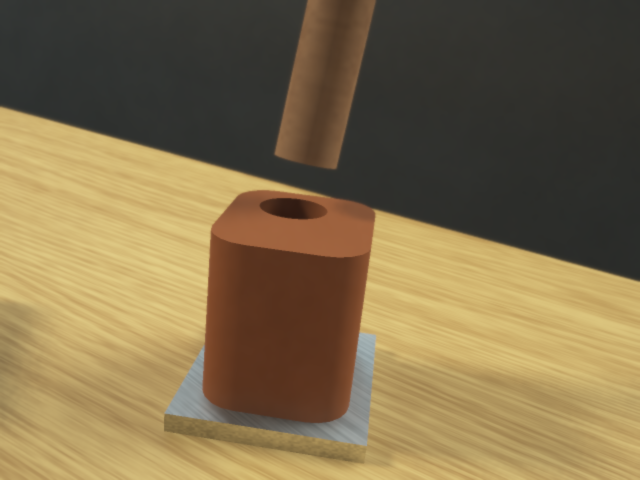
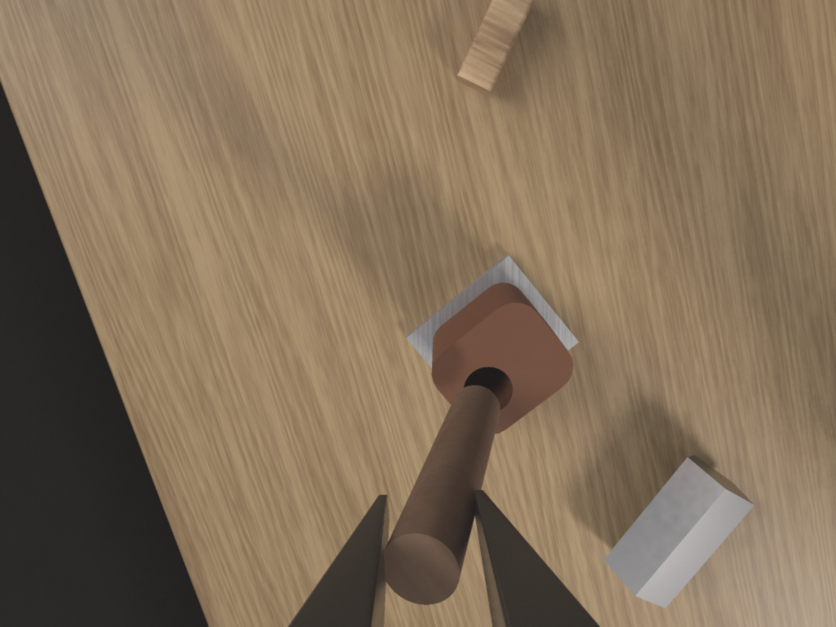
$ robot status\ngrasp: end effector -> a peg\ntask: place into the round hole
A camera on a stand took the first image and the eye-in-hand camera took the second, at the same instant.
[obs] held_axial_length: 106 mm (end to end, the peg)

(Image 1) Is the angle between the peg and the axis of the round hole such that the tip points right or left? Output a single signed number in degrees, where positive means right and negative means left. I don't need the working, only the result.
-7
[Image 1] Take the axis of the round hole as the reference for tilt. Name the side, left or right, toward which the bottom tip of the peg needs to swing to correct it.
right
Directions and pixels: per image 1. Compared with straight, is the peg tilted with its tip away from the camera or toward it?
It's tilted with its tip toward the camera.
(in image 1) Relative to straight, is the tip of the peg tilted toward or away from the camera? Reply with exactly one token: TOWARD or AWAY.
TOWARD
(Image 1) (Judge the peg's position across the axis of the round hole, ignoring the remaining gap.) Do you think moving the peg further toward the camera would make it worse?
No
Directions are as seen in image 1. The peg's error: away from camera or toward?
Away from the camera.
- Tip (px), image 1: x=305, y=161
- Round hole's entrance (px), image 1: x=293, y=208
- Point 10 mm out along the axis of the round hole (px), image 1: x=296, y=176
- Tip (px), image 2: x=476, y=408
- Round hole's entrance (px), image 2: x=488, y=390
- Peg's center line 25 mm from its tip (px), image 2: x=467, y=433
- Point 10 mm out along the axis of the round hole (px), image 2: x=489, y=398
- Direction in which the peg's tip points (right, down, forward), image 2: [0.21, -0.22, 0.95]
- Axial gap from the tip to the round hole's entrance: 13.4 mm
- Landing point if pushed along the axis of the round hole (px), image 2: x=474, y=396
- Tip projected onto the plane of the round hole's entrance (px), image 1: x=301, y=203
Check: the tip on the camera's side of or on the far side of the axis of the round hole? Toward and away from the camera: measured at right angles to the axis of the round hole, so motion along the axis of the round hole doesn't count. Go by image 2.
Far side
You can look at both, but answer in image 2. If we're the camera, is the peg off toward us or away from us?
away from us
